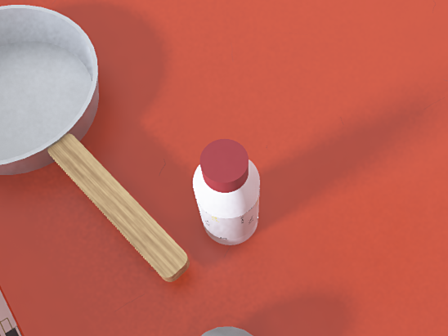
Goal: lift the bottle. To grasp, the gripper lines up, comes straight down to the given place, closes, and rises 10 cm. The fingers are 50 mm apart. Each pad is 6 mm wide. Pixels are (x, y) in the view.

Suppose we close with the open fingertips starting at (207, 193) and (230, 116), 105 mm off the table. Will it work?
No.
